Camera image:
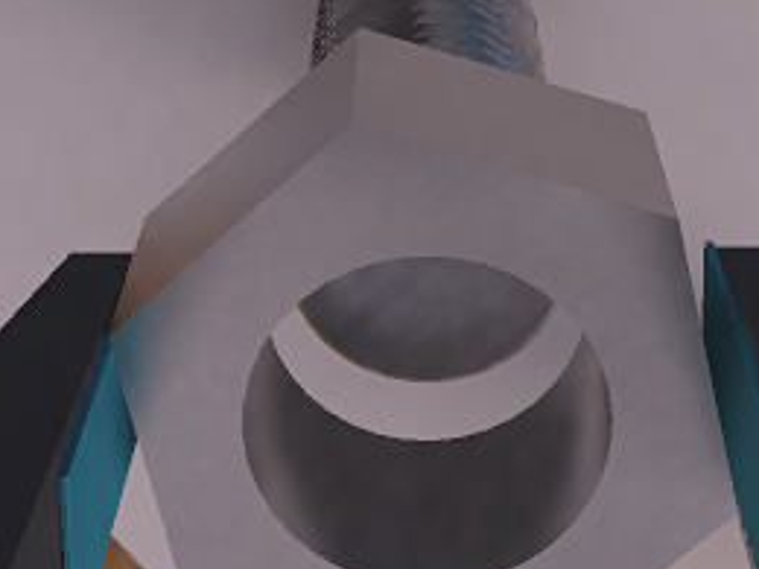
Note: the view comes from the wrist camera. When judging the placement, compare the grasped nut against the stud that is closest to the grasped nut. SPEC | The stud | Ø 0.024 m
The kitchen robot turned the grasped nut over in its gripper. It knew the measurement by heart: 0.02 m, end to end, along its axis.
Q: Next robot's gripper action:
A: It's lined up and straight, so push it straight on.
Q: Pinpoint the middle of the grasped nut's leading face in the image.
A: (426, 295)
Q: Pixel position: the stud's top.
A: (427, 256)
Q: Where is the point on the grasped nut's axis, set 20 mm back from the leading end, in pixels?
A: (427, 423)
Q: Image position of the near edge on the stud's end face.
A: (426, 129)
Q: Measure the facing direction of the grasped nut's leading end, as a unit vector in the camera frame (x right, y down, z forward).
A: [0.00, -0.30, 0.95]
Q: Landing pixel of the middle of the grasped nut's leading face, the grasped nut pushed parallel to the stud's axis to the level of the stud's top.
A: (425, 255)
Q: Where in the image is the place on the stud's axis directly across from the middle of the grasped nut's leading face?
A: (428, 296)
